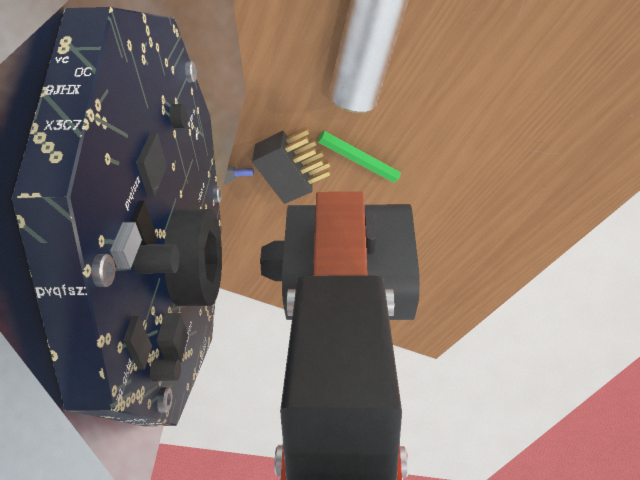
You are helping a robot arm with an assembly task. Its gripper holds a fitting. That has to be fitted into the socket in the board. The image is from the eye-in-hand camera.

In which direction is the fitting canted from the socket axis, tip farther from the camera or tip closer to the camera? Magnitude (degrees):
0.5° farther
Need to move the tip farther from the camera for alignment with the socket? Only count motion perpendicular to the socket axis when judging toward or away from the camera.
No
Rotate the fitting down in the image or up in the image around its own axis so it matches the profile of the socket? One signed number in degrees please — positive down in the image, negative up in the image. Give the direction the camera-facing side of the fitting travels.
-10.3
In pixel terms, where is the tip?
[262, 261]
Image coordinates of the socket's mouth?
[211, 257]
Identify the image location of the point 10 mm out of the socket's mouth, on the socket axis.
[253, 256]
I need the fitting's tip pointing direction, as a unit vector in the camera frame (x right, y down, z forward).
[-1.00, 0.00, 0.04]
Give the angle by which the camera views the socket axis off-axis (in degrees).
76.2
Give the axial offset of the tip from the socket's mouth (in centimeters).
1.07
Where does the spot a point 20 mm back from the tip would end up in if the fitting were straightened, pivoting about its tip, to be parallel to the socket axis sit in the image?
[342, 260]
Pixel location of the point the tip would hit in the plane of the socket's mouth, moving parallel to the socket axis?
[220, 262]
